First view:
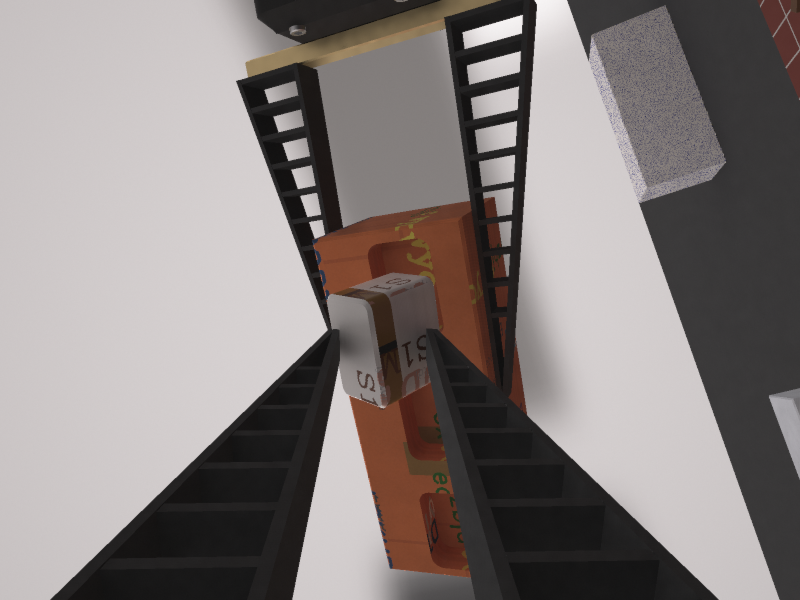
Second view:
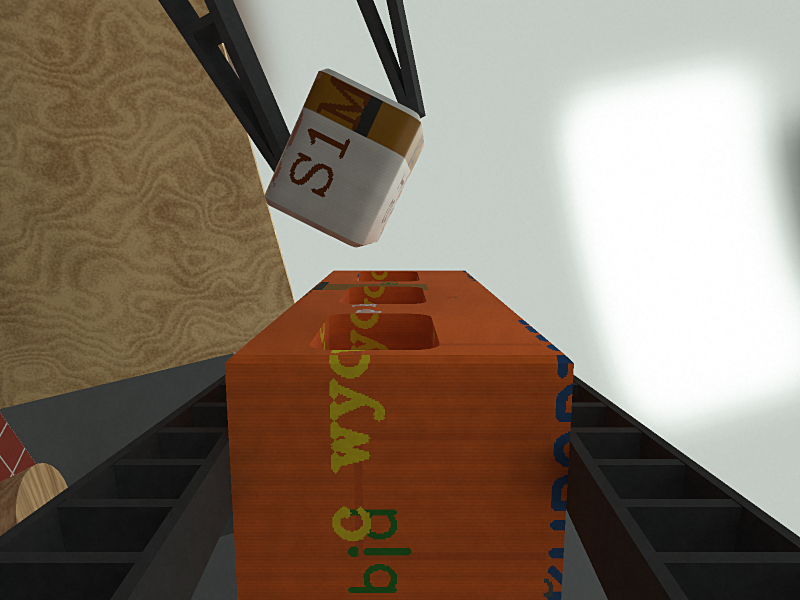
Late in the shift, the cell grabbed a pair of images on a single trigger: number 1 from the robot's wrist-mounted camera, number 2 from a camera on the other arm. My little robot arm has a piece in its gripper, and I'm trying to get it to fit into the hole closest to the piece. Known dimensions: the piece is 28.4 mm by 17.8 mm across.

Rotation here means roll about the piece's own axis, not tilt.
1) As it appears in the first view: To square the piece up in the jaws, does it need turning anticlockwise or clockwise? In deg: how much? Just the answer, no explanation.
13 degrees clockwise

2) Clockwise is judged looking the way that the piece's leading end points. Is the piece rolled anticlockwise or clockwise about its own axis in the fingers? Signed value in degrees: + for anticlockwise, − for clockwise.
13

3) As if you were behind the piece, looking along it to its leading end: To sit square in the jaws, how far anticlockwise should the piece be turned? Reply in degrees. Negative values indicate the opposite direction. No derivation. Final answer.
-13
